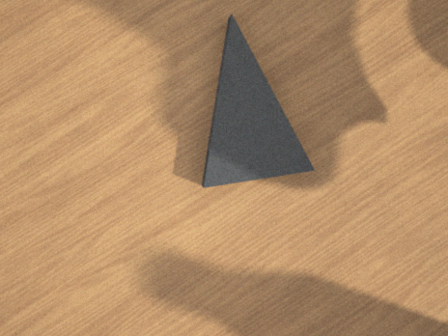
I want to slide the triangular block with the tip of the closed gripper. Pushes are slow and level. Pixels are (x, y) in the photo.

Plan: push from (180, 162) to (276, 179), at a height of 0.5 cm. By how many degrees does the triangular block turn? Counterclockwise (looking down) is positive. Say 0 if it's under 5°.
55
